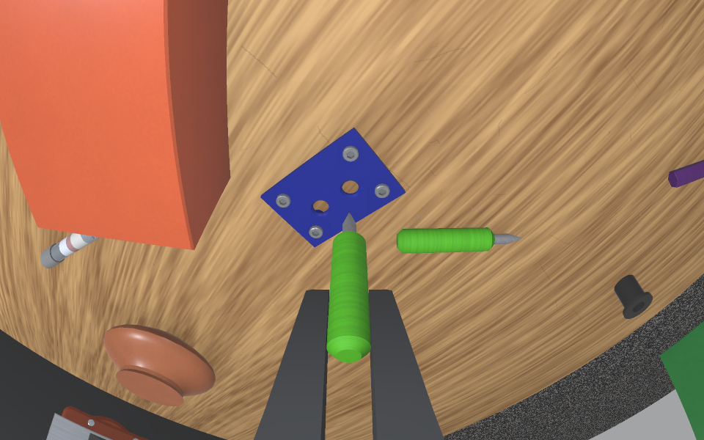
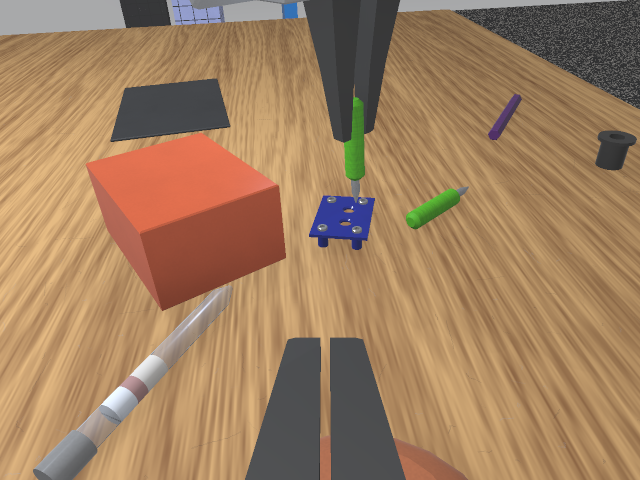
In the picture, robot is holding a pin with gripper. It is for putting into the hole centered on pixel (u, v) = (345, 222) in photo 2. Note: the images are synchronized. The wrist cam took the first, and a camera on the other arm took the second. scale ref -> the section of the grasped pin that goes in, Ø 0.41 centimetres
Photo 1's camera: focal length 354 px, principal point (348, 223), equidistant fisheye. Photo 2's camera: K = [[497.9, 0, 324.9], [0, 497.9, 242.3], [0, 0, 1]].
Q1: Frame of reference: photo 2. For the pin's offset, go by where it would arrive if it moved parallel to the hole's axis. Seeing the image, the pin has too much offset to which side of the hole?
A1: The right
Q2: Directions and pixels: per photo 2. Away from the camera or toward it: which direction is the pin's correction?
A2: Toward the camera.
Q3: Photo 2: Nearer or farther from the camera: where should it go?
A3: nearer
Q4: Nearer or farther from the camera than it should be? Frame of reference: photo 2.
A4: farther
